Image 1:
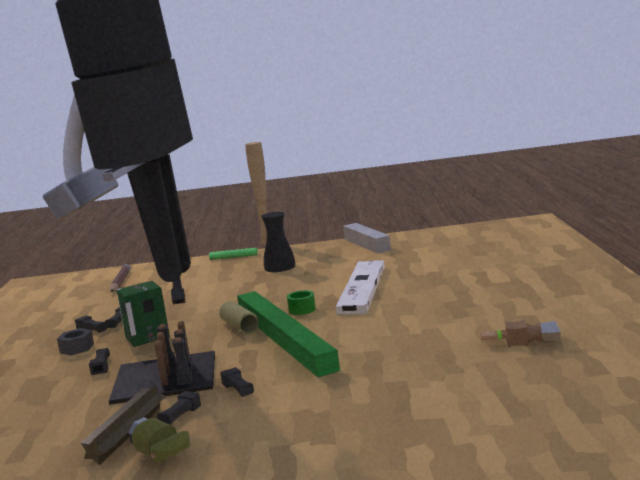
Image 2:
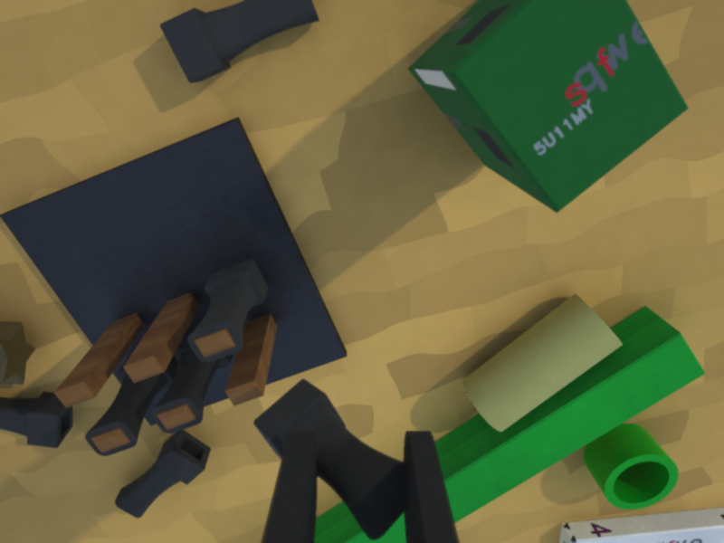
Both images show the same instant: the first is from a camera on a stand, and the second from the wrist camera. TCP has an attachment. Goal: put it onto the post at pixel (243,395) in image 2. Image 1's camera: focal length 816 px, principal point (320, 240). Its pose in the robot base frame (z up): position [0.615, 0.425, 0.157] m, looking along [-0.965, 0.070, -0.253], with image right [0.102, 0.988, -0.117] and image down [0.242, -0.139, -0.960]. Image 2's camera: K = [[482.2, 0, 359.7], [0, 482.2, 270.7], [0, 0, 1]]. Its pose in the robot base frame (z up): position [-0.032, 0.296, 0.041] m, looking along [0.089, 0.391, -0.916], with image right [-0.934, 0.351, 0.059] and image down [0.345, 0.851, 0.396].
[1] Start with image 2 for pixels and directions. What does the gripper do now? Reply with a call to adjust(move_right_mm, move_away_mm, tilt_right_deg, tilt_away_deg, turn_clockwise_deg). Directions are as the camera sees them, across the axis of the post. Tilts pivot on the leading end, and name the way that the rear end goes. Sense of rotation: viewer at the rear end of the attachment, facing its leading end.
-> adjust(-10.4, 7.1, -28, 20, 4)

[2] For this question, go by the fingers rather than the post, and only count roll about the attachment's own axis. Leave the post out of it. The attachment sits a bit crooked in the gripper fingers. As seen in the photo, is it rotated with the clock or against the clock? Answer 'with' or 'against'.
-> against

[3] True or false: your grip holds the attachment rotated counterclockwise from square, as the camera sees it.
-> True
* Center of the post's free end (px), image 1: (180, 322)
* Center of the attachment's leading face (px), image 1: (178, 301)
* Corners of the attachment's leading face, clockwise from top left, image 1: (171, 300), (184, 298), (185, 303), (172, 304)
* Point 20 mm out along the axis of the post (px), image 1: (176, 298)
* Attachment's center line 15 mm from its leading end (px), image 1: (176, 283)
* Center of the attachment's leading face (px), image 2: (290, 415)
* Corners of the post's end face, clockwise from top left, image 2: (229, 395), (252, 387), (257, 396), (235, 404)
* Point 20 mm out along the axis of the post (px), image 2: (226, 462)
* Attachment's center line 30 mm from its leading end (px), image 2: (379, 492)
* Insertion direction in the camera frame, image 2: [-0.06, -0.40, 0.92]
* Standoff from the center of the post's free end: 1.3 cm
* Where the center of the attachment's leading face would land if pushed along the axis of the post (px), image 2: (294, 377)
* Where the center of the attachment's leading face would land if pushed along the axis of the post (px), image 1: (181, 317)
